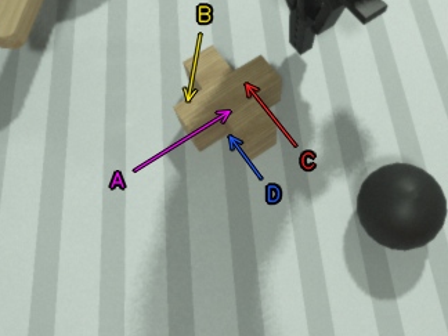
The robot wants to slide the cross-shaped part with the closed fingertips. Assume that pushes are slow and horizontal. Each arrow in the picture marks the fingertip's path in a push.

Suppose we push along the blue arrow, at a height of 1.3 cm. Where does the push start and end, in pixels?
From [261, 178] to [230, 136]

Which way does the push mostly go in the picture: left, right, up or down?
up

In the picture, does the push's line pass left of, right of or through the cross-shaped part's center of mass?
Left of it

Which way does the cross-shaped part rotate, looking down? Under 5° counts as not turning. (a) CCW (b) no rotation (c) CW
c
